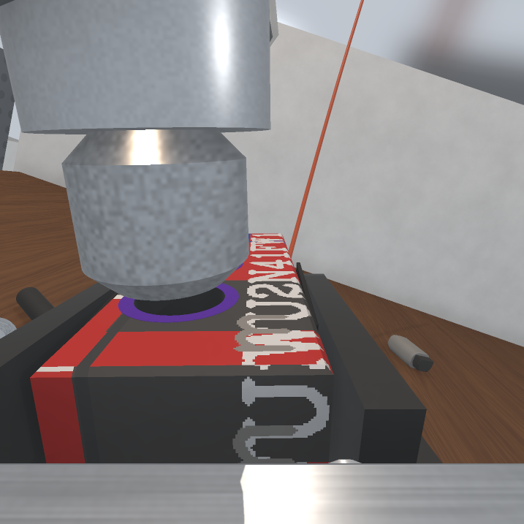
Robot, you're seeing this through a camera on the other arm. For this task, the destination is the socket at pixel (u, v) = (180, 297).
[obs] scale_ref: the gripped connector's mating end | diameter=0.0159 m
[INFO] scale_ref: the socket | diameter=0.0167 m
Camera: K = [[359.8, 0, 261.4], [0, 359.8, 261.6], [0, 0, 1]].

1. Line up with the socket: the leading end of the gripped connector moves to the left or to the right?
Right

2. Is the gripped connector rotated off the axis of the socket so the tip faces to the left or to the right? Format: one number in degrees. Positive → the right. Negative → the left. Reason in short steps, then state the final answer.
Tip at (171, 277)
20 mm back along its center line: (148, 55)
If it were straight, that would be at (156, 59)
The difference has a component of 7.6 px to the left
At about 12.17 px/mm, that's 7.6 / 12.17 = 0.6 mm
Its tail end leans asin(0.6 / 20) = 2° that way, so its tip points to the right
Final answer: 2

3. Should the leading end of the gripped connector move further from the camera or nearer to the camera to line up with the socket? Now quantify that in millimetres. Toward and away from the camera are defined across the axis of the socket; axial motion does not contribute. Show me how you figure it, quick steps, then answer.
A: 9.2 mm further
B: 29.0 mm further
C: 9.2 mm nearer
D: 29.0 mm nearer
Tip at (171, 277), socket at (180, 297)
Gap along the axis ≈ 13.1 mm
Pushed straight in, it lands at (179, 389)
Its miss has a component of 85.0 px nearer to the camera
Scale that way ≈ 2.93 px/mm
Offset = 85.0 / 2.93 = 29.0 mm
Final answer: B

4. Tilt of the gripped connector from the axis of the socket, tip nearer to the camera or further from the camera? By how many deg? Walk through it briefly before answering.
Tip at (171, 277)
20 mm back along its center line: (148, 55)
If it were straight, that would be at (156, 59)
The difference has a component of 3.6 px nearer to the camera
At about 3.27 px/mm, that's 3.6 / 3.27 = 1.1 mm
Its tail end leans asin(1.1 / 20) = 3° that way, so its tip points further from the camera
Final answer: Further, 3°
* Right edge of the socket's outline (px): (224, 294)
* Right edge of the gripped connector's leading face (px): (225, 272)
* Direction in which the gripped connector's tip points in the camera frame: [0.02, 0.95, 0.32]
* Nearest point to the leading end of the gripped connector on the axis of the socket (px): (176, 229)
